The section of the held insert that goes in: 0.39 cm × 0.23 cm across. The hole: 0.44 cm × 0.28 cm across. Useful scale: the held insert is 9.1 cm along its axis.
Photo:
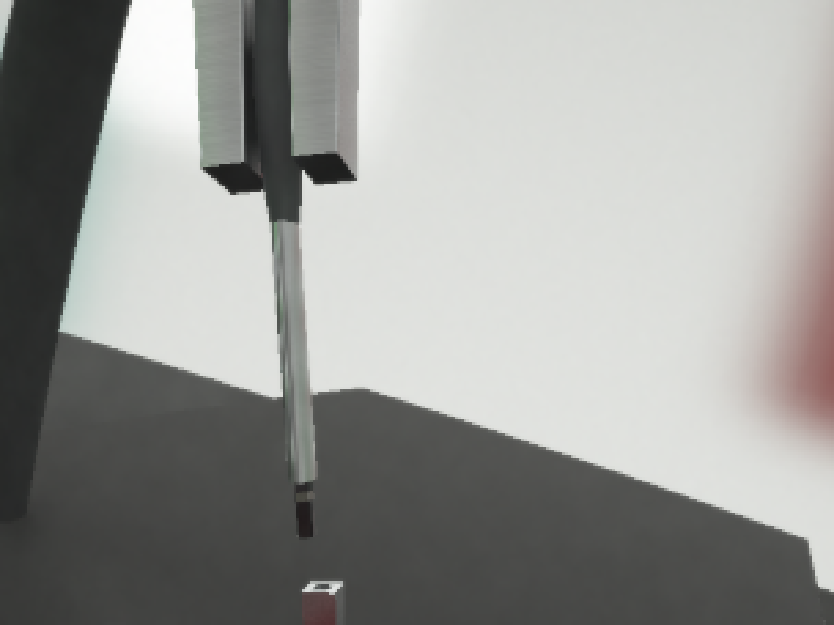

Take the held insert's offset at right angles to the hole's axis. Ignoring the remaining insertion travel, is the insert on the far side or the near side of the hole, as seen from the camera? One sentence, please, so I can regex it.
It is on the far side.

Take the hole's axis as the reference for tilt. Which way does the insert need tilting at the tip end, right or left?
Left

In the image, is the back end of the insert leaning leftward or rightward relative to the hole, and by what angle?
Leftward, 3°

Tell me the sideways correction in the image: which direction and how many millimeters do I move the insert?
Right, 2.1 mm

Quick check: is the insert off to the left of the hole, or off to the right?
It's off to the left.

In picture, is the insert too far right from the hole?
No
